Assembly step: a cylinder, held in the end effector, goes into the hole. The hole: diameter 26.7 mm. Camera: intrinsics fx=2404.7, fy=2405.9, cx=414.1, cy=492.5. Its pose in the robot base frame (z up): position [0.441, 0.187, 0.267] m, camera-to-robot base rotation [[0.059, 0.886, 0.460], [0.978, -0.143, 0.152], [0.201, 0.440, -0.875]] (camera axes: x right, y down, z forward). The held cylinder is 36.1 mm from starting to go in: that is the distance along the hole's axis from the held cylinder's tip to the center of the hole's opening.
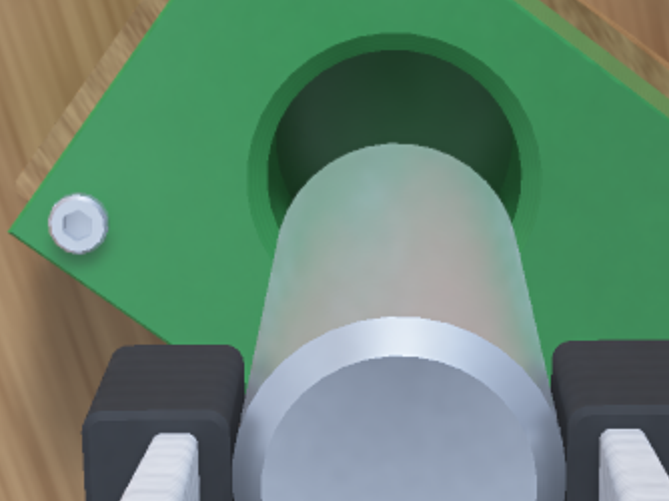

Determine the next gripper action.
It's lined up and straight, so push it straight in.
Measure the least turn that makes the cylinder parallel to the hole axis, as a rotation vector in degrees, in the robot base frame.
[0, 0, 0]
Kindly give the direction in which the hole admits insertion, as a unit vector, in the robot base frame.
[0.16, 0.18, -0.97]
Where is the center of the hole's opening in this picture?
(394, 181)
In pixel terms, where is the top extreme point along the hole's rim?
(393, 52)
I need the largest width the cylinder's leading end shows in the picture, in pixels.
196 px
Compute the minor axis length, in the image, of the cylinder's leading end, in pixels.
191 px
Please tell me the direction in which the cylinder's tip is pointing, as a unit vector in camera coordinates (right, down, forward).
[-0.01, -0.32, 0.95]
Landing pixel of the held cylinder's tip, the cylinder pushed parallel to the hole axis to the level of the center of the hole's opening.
(395, 181)
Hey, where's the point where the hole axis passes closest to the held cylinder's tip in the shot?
(394, 259)
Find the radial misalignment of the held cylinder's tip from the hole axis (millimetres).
0 mm
